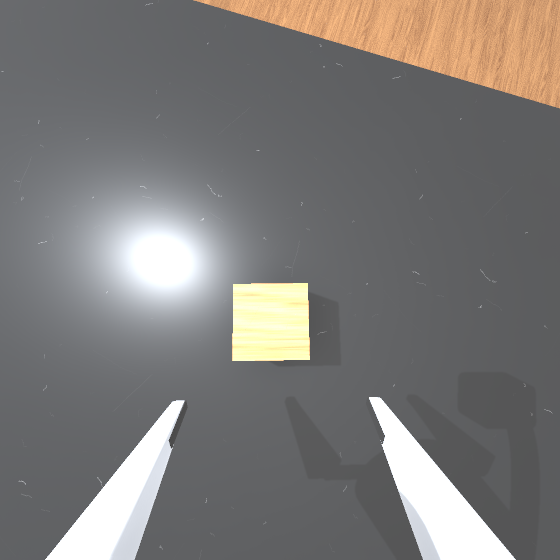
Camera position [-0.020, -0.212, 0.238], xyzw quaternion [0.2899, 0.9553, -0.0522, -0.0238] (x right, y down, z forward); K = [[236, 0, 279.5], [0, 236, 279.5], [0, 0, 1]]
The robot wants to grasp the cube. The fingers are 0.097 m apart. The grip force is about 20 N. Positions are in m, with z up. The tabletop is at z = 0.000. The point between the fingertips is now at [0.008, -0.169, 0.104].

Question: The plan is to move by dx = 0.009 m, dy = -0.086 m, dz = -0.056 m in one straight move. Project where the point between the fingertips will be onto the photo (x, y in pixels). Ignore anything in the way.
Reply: [208, 287]

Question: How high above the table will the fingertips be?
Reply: 0.048 m

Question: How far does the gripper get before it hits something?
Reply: About 0.083 m
